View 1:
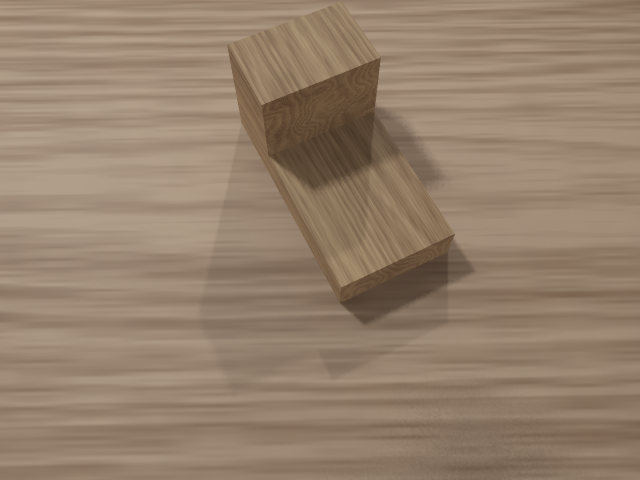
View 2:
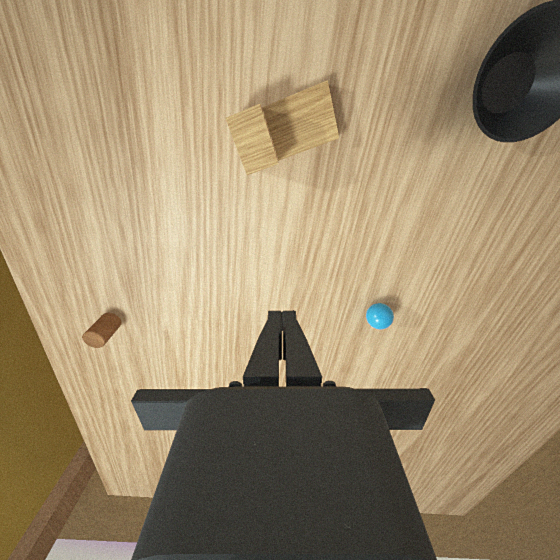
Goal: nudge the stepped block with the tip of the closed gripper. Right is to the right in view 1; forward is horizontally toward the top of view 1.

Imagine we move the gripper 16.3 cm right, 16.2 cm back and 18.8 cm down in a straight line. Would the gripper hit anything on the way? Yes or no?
Yes
